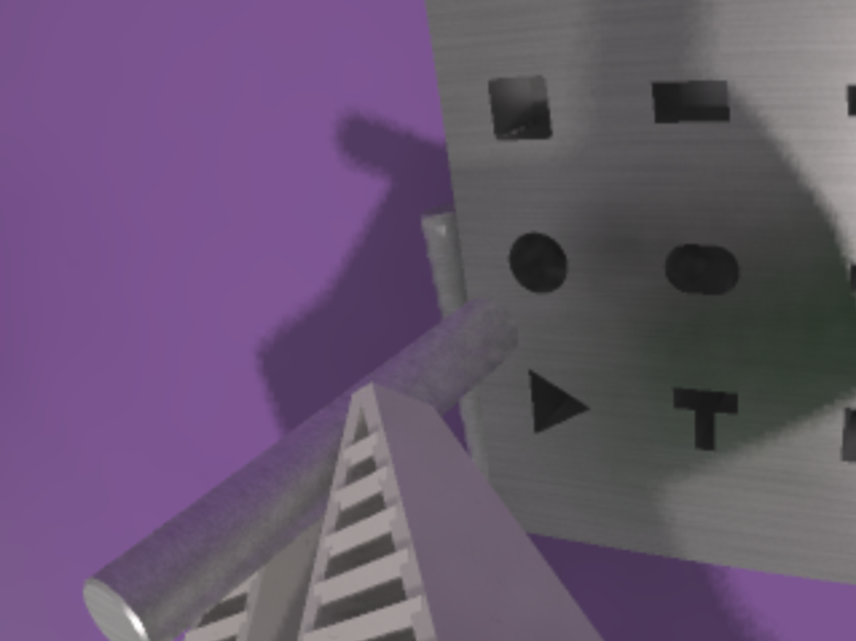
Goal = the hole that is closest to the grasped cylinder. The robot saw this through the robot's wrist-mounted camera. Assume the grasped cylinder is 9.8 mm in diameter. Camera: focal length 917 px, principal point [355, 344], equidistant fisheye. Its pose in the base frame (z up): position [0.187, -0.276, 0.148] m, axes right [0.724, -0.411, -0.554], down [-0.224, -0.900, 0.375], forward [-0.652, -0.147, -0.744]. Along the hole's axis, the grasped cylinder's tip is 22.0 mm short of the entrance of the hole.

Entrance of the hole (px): [538, 263]
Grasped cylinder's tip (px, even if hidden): [490, 328]
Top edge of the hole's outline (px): [540, 233]
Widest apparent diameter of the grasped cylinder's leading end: 62 px
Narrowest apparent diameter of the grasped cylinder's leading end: 47 px
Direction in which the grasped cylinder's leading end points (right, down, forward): [0.61, -0.42, 0.67]
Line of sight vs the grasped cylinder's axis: 41°
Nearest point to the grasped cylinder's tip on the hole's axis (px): [477, 309]
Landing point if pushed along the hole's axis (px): [548, 279]
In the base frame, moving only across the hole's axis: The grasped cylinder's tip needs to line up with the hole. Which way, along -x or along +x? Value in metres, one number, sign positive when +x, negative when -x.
-0.0007
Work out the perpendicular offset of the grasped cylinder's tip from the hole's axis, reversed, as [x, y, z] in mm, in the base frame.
[-0.7, 3.1, 0.0]
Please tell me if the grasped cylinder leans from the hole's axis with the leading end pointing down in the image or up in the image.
Up
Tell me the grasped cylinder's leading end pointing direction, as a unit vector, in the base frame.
[0.10, 0.03, -0.99]
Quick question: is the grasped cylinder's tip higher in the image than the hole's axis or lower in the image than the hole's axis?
Lower
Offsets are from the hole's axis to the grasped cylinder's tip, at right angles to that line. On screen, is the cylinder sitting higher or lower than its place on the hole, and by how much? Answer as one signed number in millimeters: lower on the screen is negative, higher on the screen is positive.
-2.3 mm
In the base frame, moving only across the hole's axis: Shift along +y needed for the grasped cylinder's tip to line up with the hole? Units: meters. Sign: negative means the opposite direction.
0.0031
